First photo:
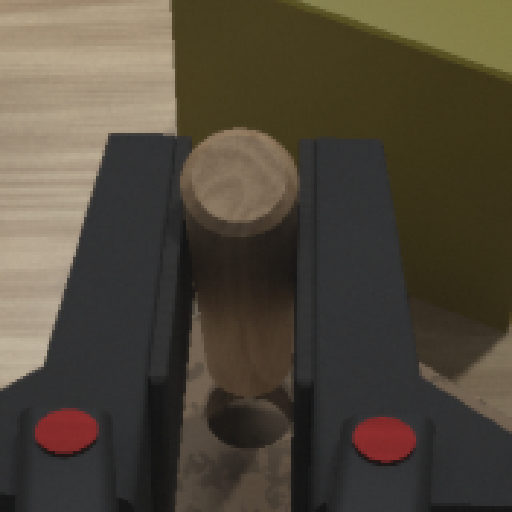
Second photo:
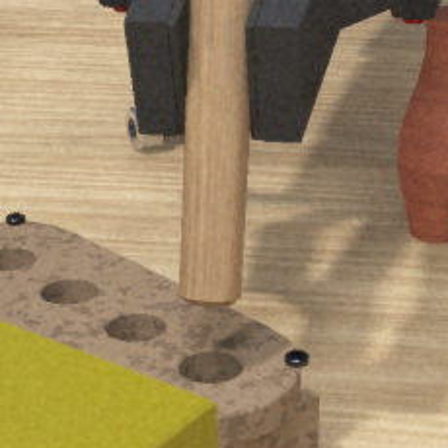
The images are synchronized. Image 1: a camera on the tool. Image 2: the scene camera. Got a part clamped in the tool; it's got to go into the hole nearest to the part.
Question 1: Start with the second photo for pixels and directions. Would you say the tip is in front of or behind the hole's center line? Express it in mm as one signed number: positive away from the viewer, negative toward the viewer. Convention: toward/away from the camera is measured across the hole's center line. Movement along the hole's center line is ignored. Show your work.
The second photo: tip at [209, 301], hole at [210, 365]
The first photo: tip at [249, 356], hole at [249, 409]
Let g be the gap along the axis, d the offset away from the second photo's camera, and s the offset to the right in the second photo
s ≈ 0.0 mm
In the second photo it looks 10.2 mm out along the axis: 0.86 g + 0.52 d = 10.2
In the first photo it looks 6.0 mm out along the axis: 0.52 g - 0.84 d - 0.16 s = 6.0
Solving: g = 11.8 mm, d = 0.1 mm
=> 0.1
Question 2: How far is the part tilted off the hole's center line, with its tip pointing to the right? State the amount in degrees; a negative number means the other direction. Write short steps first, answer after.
Tip at [209, 301]
30 mm back along its center line: [218, 109]
If it were straight, that would be at [205, 120]
The difference has a component of 14.0 px to the right
At about 6.66 px/mm, that's 14.0 / 6.66 = 2.1 mm
Its top leans asin(2.1 / 30) = 4° that way, so its tip points to the left
=> -4
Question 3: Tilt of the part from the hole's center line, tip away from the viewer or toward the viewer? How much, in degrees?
17° toward
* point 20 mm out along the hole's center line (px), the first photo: [249, 314]
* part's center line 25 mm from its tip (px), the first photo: [245, 288]
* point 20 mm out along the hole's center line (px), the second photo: [208, 255]
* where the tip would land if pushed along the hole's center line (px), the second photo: [211, 364]
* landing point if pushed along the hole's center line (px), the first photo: [249, 411]
